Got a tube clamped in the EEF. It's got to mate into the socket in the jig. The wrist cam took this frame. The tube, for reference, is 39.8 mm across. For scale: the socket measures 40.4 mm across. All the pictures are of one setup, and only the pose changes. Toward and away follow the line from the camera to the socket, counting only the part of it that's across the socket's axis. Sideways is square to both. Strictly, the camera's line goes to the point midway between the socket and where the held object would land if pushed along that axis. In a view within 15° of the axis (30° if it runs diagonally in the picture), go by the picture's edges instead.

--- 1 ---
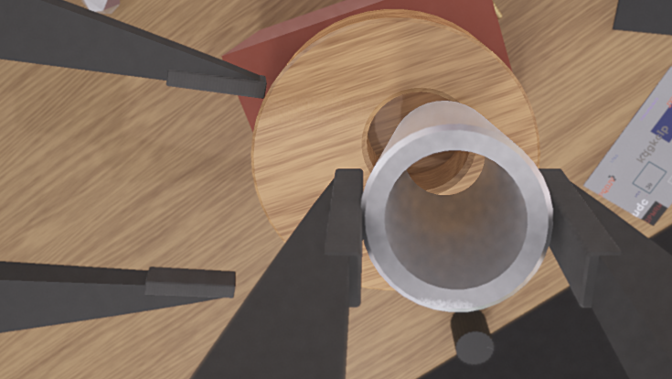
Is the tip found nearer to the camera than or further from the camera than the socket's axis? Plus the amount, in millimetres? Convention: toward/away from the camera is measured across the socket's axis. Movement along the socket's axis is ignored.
further, 2.4 mm

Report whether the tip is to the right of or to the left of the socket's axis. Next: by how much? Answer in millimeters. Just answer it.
right, 7.6 mm

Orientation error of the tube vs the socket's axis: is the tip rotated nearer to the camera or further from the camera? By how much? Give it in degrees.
further, 12 deg

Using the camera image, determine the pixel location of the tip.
(443, 155)

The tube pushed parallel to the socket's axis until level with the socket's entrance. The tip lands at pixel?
(440, 144)

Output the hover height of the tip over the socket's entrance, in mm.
12.8 mm

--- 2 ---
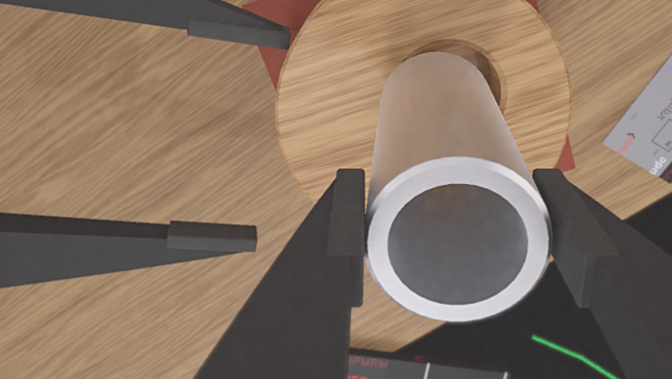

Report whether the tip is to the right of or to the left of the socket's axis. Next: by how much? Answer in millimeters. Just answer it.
left, 5.4 mm

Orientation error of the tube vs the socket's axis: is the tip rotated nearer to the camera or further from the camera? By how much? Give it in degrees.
further, 1 deg

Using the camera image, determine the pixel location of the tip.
(435, 106)

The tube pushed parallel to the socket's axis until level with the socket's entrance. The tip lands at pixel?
(432, 97)

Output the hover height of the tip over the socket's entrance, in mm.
10.2 mm

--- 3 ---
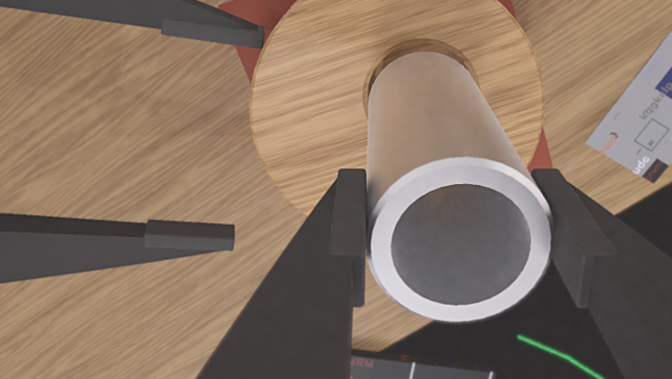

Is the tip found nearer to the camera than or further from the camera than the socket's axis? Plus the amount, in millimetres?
0.0 mm

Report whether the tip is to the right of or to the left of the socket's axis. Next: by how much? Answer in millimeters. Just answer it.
0.0 mm

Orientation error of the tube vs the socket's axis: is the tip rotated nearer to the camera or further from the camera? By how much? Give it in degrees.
0 deg

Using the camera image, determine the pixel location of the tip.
(423, 106)

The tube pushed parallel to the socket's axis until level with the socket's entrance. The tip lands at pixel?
(421, 96)

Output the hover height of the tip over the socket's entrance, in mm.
11.2 mm

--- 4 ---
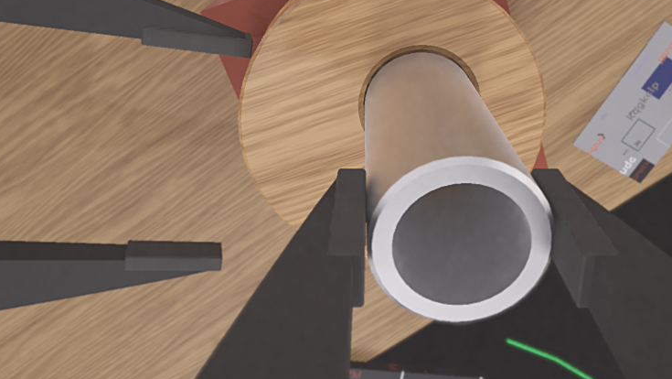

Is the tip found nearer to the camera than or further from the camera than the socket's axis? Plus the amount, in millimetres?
further, 0.1 mm

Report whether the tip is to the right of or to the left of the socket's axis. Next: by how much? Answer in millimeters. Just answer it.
left, 0.1 mm

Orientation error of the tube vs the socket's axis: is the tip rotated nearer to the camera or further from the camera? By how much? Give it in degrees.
further, 1 deg

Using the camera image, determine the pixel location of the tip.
(420, 106)

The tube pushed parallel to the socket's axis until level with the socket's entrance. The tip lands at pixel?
(419, 106)

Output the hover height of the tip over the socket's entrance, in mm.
1.0 mm

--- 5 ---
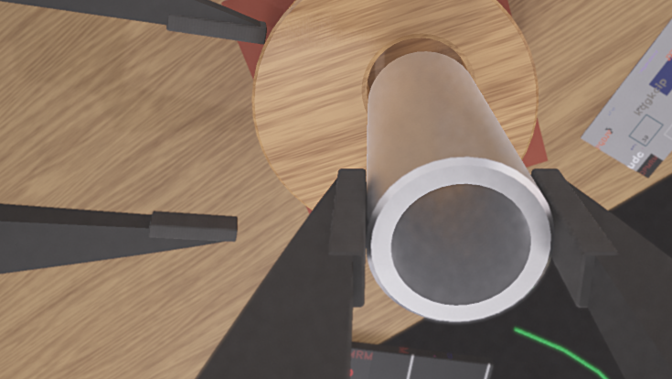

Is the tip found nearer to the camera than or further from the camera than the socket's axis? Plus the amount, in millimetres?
further, 0.2 mm

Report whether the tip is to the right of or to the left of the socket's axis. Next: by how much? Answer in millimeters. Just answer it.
right, 0.1 mm

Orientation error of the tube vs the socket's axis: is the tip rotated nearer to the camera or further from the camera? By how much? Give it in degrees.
0 deg

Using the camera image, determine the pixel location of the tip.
(423, 105)

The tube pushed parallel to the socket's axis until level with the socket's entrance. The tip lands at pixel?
(419, 90)

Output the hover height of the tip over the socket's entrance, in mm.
18.2 mm
